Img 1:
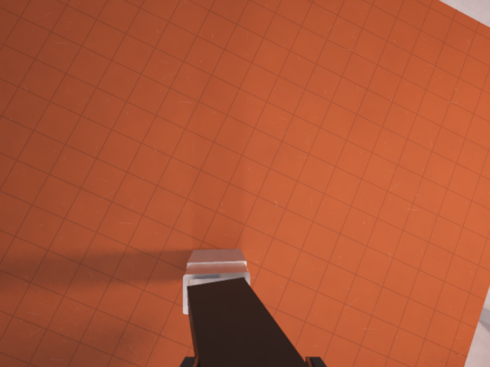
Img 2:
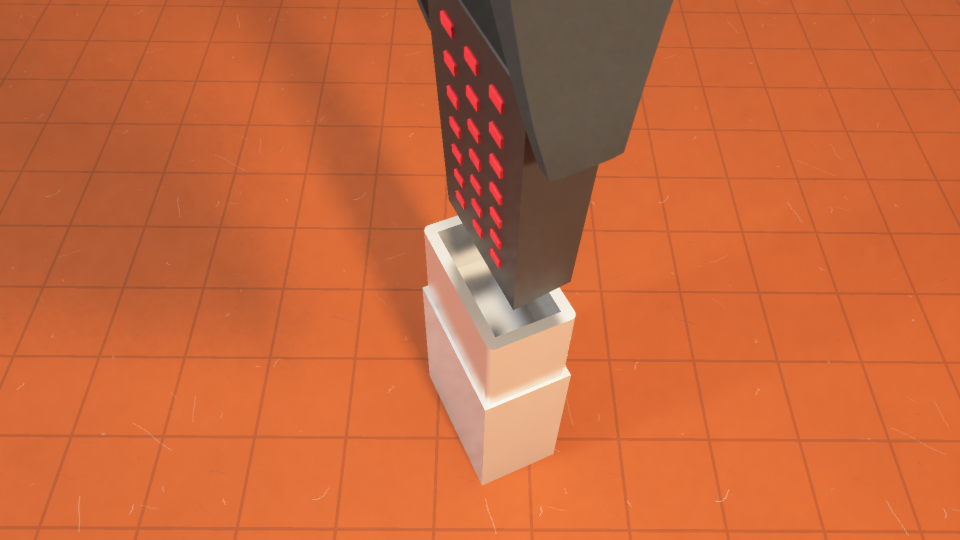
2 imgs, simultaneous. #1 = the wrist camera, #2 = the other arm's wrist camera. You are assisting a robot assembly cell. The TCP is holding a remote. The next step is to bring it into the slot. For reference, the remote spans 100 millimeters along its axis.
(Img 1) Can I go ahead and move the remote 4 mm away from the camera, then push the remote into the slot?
No. Tilt the remote's tail end 11 degrees left and 7 degrees towards the camera, pivoting on its tip. Twist it 3 degrees clockwise, as seen from its tail end. Then make that move, and push it straight in.
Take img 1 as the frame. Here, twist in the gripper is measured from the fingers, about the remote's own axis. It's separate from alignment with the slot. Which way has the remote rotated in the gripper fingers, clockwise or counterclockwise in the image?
Counterclockwise
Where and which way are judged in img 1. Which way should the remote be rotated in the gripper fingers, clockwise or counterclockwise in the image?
Clockwise
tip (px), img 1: (216, 294)
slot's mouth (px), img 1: (217, 292)
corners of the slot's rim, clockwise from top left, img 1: (188, 279), (245, 277), (245, 306), (187, 309)
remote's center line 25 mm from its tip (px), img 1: (223, 311)
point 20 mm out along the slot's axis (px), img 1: (216, 302)
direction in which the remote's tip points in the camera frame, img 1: [-0.29, -0.04, 0.96]
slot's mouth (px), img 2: (496, 270)
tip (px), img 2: (508, 240)
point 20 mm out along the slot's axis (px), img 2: (498, 230)
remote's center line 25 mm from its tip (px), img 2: (509, 199)
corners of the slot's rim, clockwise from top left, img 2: (437, 231), (498, 211), (561, 311), (495, 337)
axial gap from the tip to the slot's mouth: 13 mm
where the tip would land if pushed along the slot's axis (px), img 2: (506, 266)
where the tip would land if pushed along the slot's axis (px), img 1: (216, 288)
